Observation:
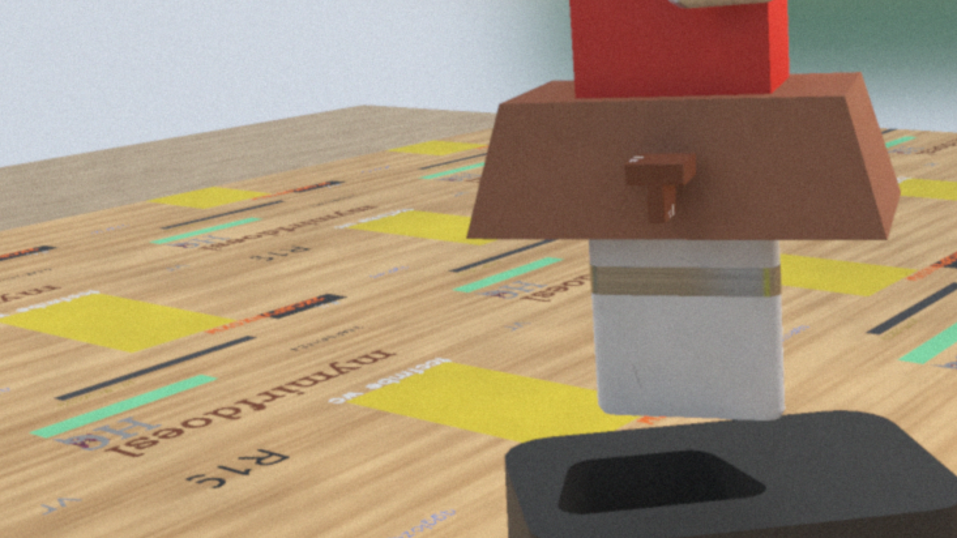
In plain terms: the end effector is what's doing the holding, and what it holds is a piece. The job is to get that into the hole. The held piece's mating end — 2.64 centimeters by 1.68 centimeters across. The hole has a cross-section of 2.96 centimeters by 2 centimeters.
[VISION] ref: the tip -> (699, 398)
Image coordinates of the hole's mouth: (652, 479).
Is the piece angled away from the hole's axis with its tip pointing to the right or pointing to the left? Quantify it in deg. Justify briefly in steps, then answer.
Tip at (699, 398)
50 mm back along its center line: (683, 49)
If it were straight, that would be at (692, 48)
The difference has a component of 8.9 px to the left
At about 7.35 px/mm, that's 8.9 / 7.35 = 1.2 mm
Its back end leans asin(1.2 / 50) = 1° that way, so its tip points to the right
Final answer: 1 degree right
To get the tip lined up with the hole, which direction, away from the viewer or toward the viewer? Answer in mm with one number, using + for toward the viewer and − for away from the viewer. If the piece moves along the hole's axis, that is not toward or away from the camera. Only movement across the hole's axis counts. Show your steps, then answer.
Tip at (699, 398), hole at (652, 479)
Gap along the axis ≈ 11.3 mm
Pushed straight in, it lands at (700, 473)
Its miss has a component of 5.6 px away from the viewer
Scale that way ≈ 2.62 px/mm
Offset = 5.6 / 2.62 = 2.1 mm
Final answer: 2.1
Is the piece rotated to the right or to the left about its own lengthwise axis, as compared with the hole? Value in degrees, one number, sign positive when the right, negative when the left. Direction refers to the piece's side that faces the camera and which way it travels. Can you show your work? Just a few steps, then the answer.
Across its tip, its midline runs from (615, 395) to (784, 401)
Matched to the hole, that would run from (615, 408) to (781, 388)
So it's rolled about 25° to the left
Final answer: -25
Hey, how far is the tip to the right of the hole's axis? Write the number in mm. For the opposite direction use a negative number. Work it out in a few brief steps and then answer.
Tip at (699, 398), hole at (652, 479)
Gap along the axis ≈ 11.3 mm
Pushed straight in, it lands at (700, 473)
Its miss has a component of 48.0 px to the right
Scale that way ≈ 6.95 px/mm
Offset = 48.0 / 6.95 = 6.9 mm
Final answer: 6.9
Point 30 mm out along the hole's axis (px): (647, 276)
